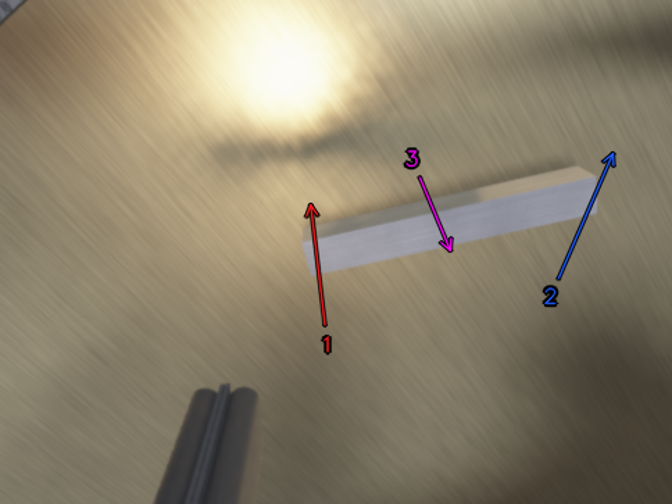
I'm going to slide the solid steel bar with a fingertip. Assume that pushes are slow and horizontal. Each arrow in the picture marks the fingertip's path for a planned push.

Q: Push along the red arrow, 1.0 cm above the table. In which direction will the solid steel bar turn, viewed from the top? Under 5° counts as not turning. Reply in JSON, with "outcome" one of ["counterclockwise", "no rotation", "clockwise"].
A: {"outcome": "clockwise"}
